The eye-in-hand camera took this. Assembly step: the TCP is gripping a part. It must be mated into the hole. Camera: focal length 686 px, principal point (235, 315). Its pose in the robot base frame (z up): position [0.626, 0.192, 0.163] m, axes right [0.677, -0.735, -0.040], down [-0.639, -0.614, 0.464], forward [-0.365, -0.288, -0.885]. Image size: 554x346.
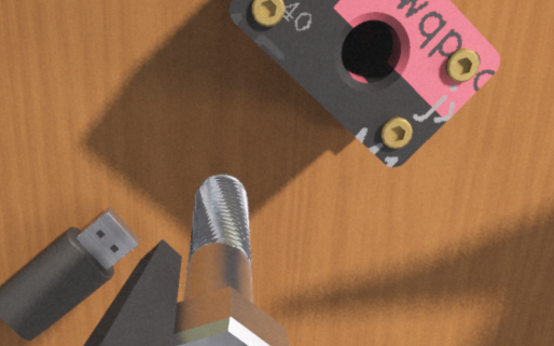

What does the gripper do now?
Swing the part's tail end 3° left and 3° up in the image, pivoting on its leading end. Shift the part 26 mm right and 25 mm up in the image. Then slide it straight in.

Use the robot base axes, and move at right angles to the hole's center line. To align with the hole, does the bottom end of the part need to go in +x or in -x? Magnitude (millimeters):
37 mm +x

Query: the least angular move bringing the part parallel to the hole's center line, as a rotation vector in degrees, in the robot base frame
[-4, 0, 0]

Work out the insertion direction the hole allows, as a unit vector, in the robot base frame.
[0.00, 0.00, -1.00]

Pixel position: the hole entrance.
(372, 53)

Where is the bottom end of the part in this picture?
(221, 198)

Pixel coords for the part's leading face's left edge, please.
(196, 198)

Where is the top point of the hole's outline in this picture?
(375, 20)

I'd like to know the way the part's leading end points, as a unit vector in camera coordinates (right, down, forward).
[-0.01, -0.51, 0.86]

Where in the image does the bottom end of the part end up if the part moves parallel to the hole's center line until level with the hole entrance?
(222, 192)
